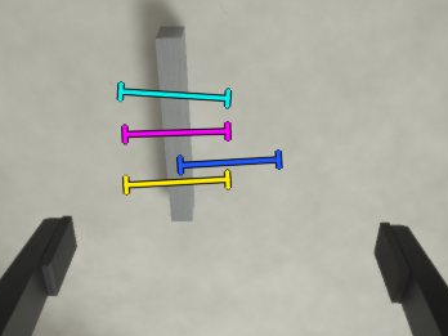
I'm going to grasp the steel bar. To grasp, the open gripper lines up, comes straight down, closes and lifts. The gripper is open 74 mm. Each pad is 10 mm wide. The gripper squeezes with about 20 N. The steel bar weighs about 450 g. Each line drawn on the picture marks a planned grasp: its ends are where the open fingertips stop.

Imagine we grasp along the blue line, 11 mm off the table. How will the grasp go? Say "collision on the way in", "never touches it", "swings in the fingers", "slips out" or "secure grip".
collision on the way in
